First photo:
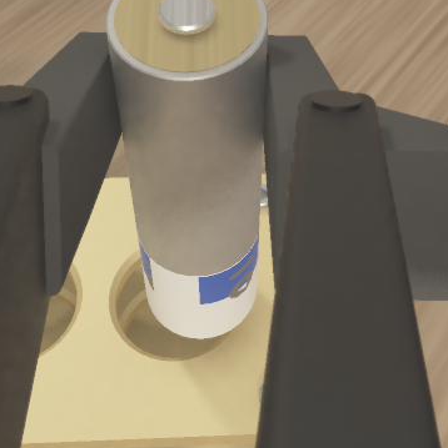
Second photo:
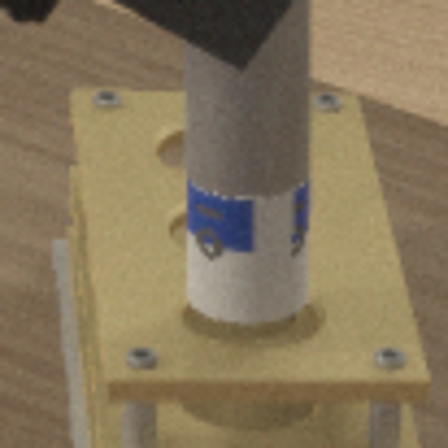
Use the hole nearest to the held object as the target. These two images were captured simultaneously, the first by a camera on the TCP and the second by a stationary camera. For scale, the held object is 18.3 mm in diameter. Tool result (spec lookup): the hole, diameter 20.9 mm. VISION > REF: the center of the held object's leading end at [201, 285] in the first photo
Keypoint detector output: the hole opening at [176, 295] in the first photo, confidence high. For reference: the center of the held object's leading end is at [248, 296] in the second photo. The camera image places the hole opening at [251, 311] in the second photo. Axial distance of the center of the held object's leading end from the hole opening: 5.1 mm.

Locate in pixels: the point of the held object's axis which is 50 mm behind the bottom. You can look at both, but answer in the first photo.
[191, 98]
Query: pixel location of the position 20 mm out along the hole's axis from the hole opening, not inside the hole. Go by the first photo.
[171, 230]
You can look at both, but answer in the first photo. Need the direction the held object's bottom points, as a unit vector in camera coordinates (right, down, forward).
[-0.02, 0.70, 0.71]
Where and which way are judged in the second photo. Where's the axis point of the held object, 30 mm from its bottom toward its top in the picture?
[248, 115]
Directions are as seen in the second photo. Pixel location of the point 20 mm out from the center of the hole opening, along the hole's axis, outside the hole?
[258, 194]
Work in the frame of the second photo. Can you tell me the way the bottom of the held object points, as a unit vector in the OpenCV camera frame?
[-0.04, 0.85, 0.53]
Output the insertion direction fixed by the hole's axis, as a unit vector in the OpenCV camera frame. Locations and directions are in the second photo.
[-0.09, 0.84, 0.53]
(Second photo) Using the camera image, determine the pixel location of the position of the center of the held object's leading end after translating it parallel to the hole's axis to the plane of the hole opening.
[246, 326]
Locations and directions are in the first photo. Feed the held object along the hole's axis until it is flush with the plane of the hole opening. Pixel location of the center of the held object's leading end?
[202, 301]
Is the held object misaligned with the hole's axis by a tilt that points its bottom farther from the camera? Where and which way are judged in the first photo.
Yes
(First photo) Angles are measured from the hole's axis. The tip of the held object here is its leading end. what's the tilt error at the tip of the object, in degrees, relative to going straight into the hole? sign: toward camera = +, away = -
-3°
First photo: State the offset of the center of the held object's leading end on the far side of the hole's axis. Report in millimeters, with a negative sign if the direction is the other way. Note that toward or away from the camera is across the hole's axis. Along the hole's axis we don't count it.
-1
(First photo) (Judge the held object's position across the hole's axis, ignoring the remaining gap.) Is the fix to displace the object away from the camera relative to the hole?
Yes
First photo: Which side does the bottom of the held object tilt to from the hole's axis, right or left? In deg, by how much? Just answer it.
Right, 1°
